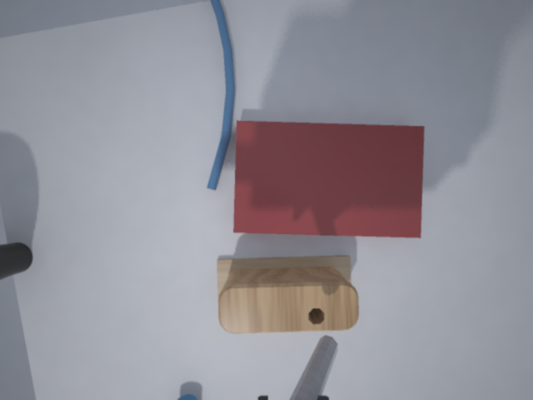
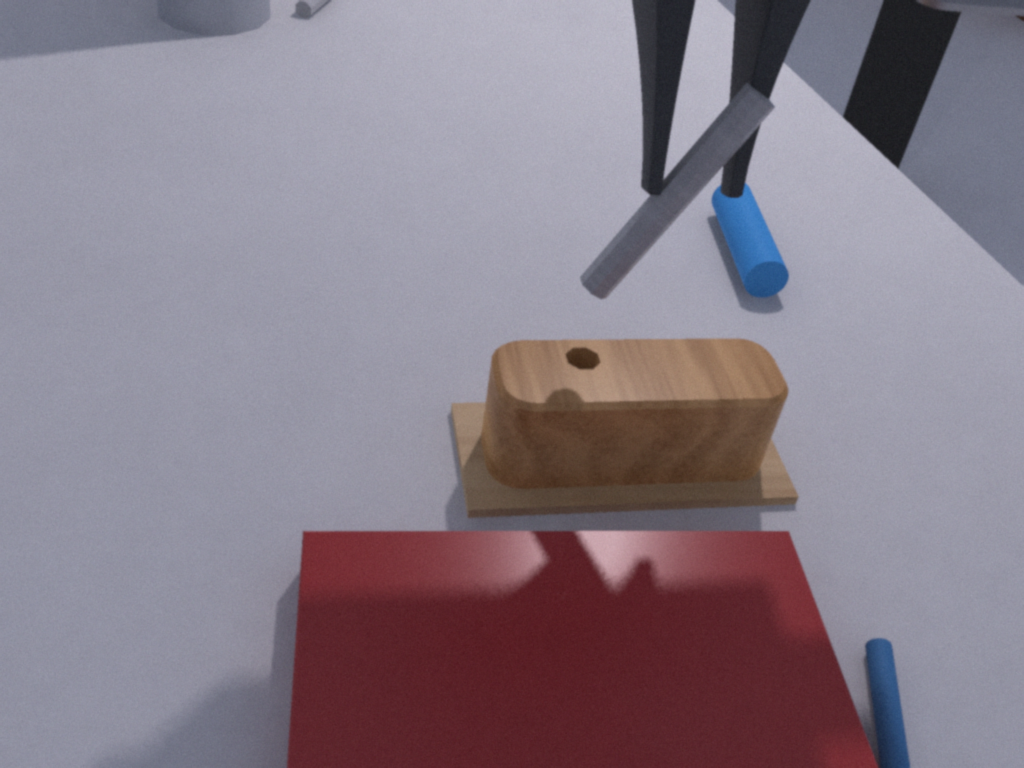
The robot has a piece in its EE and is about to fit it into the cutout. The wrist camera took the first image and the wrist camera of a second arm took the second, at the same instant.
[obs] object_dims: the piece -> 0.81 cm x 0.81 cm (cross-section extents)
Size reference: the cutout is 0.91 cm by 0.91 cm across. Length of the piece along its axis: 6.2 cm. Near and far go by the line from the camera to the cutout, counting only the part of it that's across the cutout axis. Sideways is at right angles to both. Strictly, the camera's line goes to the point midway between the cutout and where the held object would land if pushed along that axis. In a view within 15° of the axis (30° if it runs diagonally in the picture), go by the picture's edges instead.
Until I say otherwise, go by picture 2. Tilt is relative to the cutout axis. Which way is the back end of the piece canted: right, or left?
It's canted right.

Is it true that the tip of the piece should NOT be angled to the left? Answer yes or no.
yes

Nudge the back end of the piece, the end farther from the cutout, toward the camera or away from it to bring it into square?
Toward the camera

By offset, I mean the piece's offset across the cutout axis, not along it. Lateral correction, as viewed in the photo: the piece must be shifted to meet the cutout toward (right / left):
Right

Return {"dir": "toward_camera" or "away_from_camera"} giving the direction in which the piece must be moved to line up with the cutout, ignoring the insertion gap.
{"dir": "toward_camera"}

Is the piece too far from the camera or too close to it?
Too far from the camera, by 1.0 mm.
